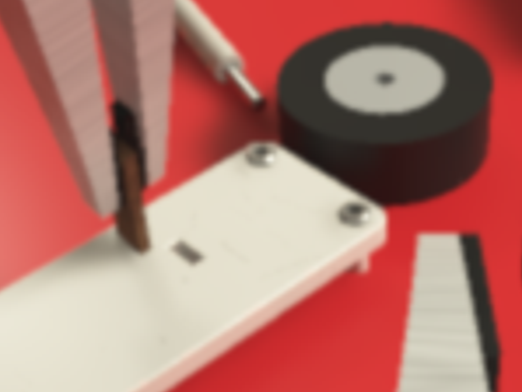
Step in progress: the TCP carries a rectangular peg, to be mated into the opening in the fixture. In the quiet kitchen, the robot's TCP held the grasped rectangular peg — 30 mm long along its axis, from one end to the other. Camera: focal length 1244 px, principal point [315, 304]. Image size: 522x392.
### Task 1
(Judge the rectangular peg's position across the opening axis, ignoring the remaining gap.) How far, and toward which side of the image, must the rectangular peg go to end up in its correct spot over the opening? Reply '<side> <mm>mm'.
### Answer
right 9mm
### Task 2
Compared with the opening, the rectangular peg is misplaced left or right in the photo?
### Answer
Left
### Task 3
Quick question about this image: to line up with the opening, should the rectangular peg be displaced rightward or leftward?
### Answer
It should be displaced rightward.
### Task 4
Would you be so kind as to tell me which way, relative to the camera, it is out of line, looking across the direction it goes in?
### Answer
Away from the camera
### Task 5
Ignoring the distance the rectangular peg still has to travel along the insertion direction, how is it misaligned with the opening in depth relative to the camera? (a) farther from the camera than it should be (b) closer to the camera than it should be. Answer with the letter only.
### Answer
a
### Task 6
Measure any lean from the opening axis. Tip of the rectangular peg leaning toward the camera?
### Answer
No
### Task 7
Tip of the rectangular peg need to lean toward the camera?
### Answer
Yes
